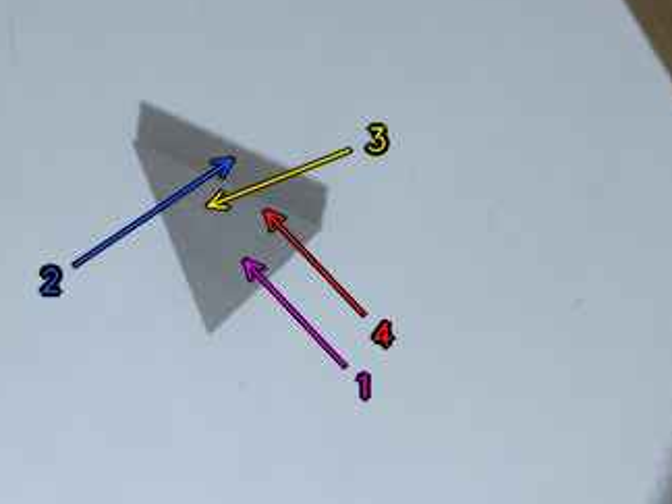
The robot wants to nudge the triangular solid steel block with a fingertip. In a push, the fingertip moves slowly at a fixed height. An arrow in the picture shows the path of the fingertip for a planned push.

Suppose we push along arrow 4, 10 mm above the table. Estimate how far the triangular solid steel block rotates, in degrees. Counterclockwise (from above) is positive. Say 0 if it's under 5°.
29
